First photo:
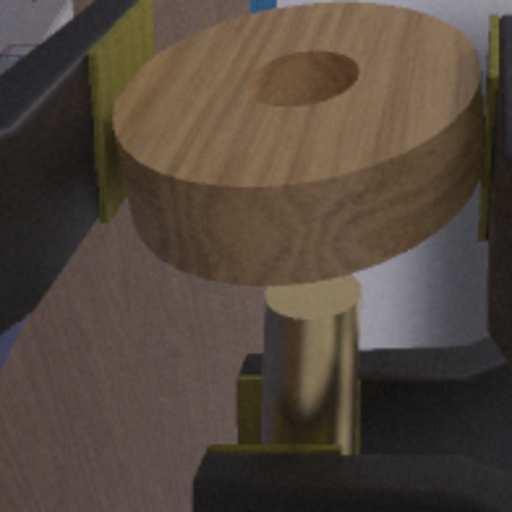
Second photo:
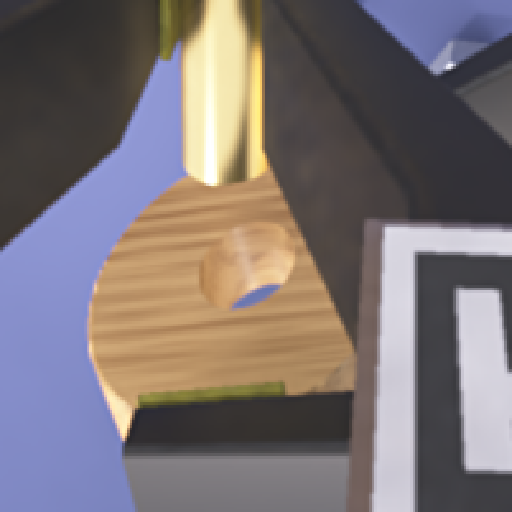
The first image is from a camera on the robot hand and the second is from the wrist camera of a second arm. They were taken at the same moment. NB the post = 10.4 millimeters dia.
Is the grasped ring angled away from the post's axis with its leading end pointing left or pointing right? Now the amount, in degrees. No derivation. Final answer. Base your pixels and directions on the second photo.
left, 12 degrees

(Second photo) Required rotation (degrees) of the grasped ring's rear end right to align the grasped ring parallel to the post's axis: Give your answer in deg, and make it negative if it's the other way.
-12

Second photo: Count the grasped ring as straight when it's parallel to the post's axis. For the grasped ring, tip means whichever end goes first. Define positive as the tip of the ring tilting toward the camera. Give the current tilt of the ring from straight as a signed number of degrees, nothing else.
3

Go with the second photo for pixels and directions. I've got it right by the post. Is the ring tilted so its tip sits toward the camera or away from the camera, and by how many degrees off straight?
Tip toward the camera, 3°
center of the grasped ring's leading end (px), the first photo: (314, 165)
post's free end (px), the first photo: (314, 291)
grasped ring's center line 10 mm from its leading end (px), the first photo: (304, 81)
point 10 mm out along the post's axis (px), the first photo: (317, 205)
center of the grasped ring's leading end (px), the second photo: (247, 263)
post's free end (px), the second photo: (230, 150)
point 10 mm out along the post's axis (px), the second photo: (230, 225)
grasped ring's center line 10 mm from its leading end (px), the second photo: (264, 323)
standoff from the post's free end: 15.4 mm
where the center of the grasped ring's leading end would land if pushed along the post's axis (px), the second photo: (247, 150)
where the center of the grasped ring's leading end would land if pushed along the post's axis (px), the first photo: (309, 301)
